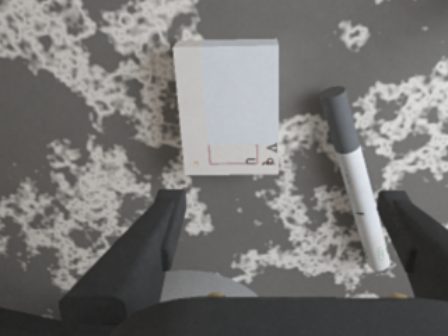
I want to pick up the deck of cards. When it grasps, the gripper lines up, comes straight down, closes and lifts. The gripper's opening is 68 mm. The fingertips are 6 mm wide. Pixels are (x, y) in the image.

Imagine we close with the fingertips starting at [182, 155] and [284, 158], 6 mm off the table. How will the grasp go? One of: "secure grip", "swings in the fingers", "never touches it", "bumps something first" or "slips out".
secure grip
